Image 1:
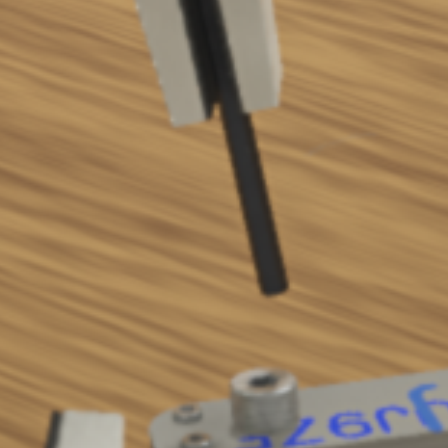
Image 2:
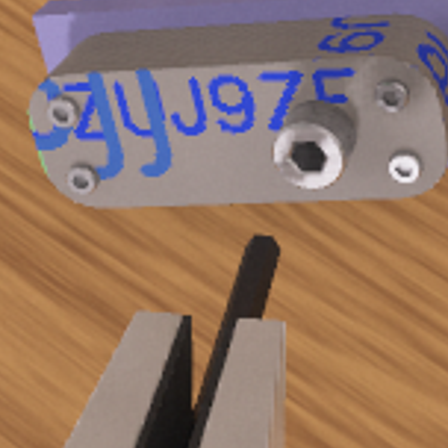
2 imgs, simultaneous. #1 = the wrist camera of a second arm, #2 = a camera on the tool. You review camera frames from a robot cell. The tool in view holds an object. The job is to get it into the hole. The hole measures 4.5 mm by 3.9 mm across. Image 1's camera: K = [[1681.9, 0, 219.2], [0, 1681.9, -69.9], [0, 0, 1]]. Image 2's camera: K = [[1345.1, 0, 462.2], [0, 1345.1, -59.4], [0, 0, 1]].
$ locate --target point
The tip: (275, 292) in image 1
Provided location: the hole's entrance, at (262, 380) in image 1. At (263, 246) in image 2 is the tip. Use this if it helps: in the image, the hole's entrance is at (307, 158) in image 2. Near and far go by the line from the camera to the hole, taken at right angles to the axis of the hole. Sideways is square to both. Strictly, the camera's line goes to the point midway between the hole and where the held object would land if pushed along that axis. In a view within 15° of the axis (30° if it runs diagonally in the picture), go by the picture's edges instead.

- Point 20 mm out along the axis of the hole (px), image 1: (250, 233)
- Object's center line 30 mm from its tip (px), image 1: (227, 79)
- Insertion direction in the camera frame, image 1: [0.08, 0.99, 0.12]
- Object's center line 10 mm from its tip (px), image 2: (247, 301)
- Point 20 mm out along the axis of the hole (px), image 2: (254, 260)
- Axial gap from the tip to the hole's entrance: 9.9 mm
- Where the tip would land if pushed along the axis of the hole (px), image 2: (288, 198)
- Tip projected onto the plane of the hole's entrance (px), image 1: (281, 362)

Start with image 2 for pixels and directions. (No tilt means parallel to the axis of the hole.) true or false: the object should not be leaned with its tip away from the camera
true

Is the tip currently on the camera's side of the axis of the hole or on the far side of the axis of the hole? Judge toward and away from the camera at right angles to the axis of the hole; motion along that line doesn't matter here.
Far side

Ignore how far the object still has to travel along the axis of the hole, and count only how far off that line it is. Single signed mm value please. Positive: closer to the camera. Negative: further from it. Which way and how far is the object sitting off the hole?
-6.3

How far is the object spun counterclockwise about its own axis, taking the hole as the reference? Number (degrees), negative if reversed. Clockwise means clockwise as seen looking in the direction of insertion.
-12

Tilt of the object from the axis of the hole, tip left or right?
Left

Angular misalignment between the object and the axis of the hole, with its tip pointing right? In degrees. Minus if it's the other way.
-6

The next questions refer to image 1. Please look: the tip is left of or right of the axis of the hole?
Right

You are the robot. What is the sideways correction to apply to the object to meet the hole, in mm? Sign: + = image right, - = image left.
-2.6 mm
